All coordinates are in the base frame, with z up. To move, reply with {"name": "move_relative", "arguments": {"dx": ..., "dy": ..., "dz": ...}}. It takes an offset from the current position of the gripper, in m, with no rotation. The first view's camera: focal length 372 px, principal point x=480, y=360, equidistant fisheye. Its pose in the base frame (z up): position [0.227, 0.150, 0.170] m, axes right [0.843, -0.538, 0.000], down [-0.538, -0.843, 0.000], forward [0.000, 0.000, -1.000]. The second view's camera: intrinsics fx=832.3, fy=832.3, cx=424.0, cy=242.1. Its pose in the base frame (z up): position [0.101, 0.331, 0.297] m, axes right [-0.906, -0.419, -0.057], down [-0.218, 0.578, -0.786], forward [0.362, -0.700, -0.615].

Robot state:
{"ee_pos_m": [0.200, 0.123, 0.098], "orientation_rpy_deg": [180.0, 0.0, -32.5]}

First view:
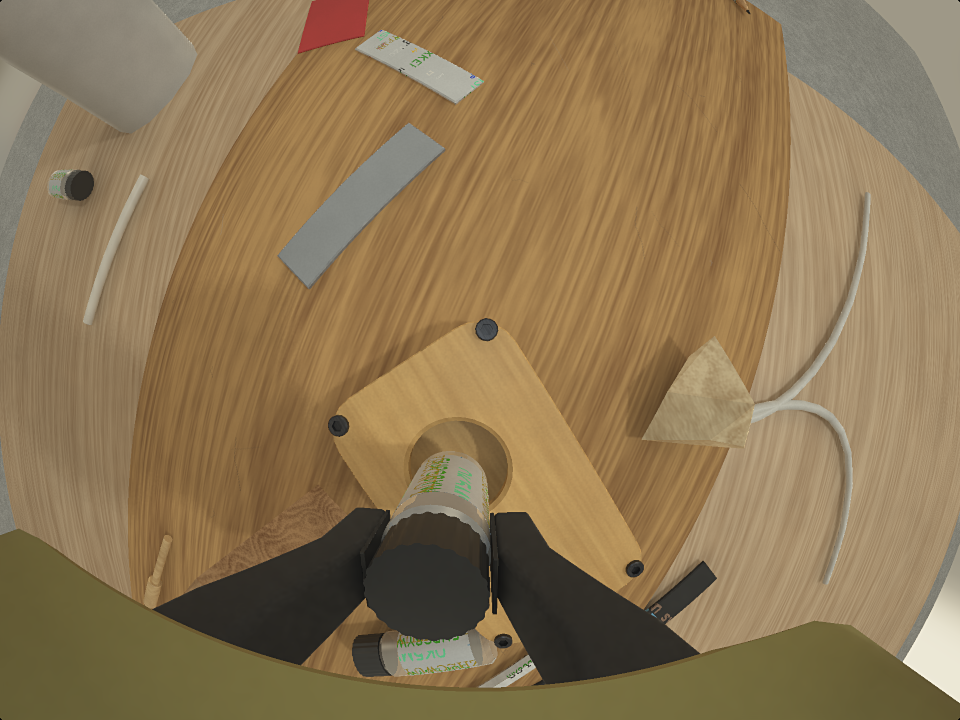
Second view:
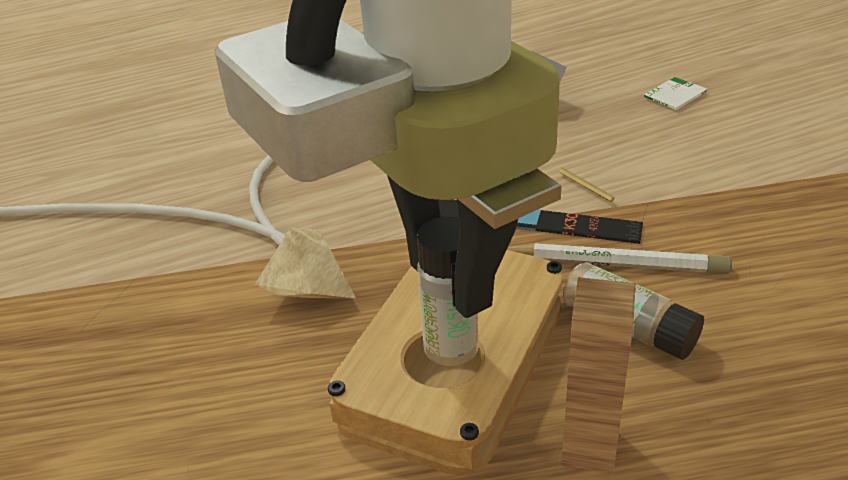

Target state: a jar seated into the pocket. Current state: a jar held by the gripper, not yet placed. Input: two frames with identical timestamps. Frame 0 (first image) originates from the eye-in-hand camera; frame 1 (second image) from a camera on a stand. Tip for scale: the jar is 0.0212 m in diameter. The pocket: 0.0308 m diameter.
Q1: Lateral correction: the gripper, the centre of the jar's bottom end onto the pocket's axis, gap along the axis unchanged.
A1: {"name": "move_relative", "arguments": {"dx": 0.003, "dy": 0.002, "dz": 0.000}}
